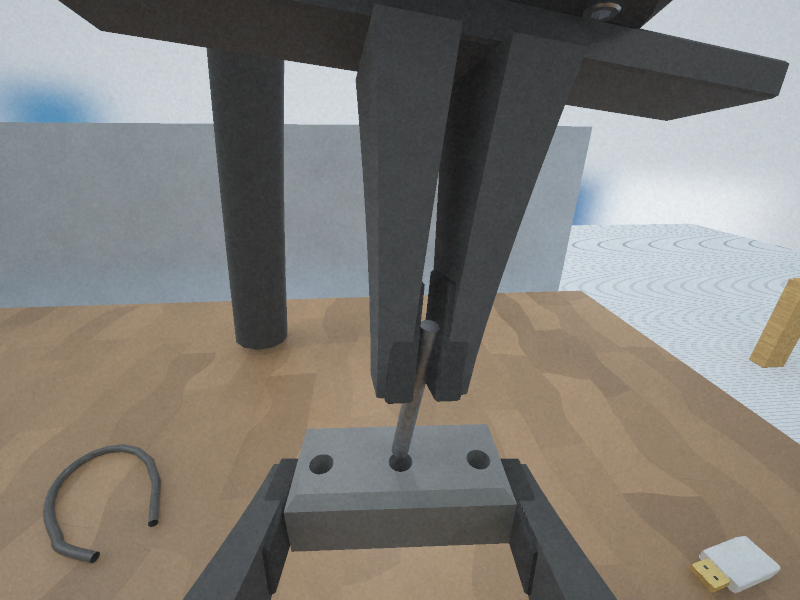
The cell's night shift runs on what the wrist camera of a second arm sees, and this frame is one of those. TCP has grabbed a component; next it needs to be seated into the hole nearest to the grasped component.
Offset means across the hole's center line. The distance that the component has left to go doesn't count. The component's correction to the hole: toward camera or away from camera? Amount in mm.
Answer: Toward camera, 2 mm.
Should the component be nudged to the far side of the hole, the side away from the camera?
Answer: No
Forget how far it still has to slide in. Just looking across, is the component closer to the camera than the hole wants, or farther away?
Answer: farther away
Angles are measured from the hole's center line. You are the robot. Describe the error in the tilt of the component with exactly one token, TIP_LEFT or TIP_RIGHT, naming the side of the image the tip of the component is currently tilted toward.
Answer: TIP_LEFT
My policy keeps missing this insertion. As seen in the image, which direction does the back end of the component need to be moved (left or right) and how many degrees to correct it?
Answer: Left, 9 degrees
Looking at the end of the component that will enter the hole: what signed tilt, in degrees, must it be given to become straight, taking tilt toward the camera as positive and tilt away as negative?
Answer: 4°
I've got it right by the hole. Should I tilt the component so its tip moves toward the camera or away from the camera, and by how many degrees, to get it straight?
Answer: Tip toward the camera, 4°
